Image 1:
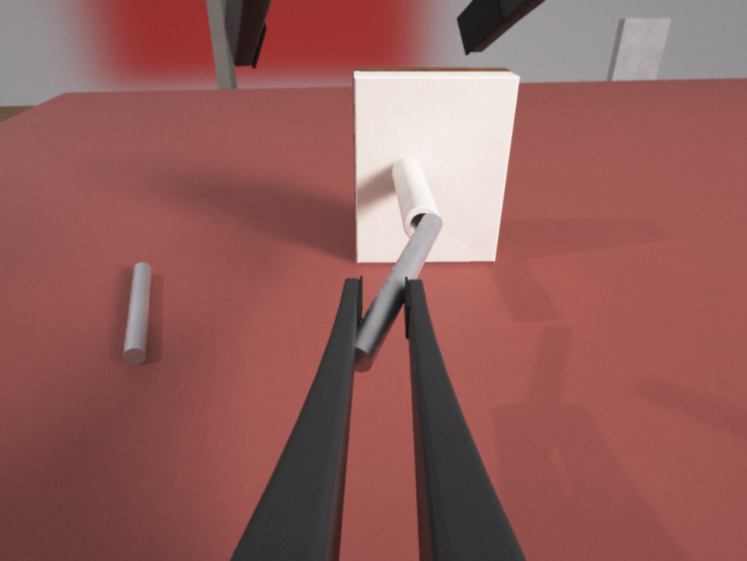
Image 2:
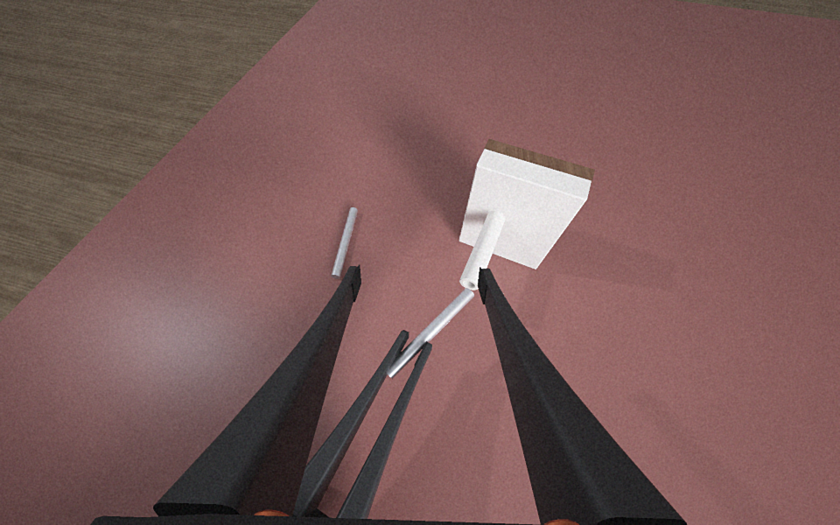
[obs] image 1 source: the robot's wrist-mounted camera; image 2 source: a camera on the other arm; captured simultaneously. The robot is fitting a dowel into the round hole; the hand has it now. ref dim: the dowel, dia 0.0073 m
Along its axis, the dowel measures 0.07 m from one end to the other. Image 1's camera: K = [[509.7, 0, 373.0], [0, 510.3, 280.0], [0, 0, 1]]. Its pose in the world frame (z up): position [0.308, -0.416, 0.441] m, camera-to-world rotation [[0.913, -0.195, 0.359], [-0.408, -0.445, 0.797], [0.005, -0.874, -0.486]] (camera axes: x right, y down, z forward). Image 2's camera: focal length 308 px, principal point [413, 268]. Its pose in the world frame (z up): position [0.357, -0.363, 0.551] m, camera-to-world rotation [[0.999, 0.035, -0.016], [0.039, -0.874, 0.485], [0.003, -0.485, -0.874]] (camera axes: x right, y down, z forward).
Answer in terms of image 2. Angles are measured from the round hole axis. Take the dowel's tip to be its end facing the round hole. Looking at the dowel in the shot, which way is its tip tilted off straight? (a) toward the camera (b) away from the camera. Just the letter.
a
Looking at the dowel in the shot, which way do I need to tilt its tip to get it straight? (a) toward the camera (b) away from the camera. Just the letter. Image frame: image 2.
b
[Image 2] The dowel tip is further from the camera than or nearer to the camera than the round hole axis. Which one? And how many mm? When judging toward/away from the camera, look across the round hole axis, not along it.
3.2 mm nearer
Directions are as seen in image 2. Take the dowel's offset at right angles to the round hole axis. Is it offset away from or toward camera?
Toward
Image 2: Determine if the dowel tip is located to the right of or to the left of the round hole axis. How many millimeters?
2.3 mm right
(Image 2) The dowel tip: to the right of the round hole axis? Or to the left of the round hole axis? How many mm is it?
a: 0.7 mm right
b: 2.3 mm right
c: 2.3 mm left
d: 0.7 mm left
b
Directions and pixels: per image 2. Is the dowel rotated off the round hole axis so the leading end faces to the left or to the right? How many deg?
21 degrees right
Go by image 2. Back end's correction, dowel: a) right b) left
a
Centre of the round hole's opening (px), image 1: [422, 224]
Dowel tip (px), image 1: [432, 223]
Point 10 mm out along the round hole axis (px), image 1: [425, 236]
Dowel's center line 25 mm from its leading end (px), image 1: [411, 260]
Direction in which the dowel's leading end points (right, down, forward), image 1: [0.33, -0.53, 0.78]
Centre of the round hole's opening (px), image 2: [468, 284]
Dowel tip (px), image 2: [469, 292]
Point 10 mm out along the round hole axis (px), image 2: [463, 297]
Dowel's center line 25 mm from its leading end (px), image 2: [442, 319]
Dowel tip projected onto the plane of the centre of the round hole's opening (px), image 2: [473, 283]
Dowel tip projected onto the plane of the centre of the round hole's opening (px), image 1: [429, 215]
